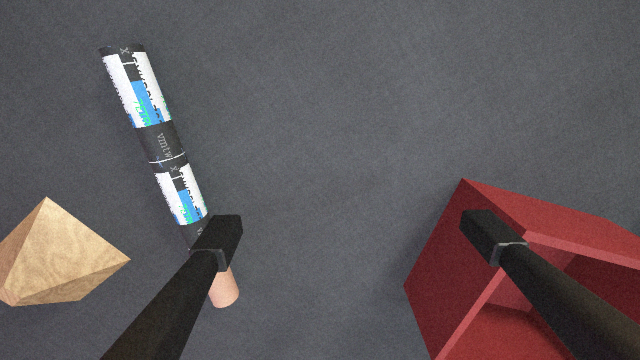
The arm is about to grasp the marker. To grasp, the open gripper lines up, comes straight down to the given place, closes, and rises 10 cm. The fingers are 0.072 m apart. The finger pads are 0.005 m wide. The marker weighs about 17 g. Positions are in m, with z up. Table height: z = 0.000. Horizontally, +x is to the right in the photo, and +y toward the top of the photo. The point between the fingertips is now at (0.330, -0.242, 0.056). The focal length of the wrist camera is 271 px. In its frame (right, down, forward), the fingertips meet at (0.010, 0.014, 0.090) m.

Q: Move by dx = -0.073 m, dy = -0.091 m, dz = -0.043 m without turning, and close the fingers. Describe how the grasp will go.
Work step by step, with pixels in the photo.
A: Open fingertips: (156, 312) and (275, 310)
Their height above the table: 0.013 m
Way in: clear.
Between the pads: nothing. They close 0.004 m to the side of it.
Answer: The fingers miss it, and close on air.

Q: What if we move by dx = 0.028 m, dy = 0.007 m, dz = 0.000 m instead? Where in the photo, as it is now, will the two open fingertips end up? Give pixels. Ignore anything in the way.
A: (327, 205) and (551, 200)

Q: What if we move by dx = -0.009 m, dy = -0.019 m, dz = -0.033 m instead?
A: (244, 220) and (398, 217)

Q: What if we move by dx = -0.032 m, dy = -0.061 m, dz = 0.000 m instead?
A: (183, 347) and (354, 344)

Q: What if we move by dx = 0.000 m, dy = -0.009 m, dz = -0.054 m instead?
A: (270, 182) and (406, 179)

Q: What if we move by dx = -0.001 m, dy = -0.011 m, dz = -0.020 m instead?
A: (255, 219) and (428, 215)

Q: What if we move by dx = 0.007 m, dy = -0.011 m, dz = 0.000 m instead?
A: (267, 250) and (474, 246)

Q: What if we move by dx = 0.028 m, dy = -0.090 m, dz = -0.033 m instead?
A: (323, 324) and (448, 321)
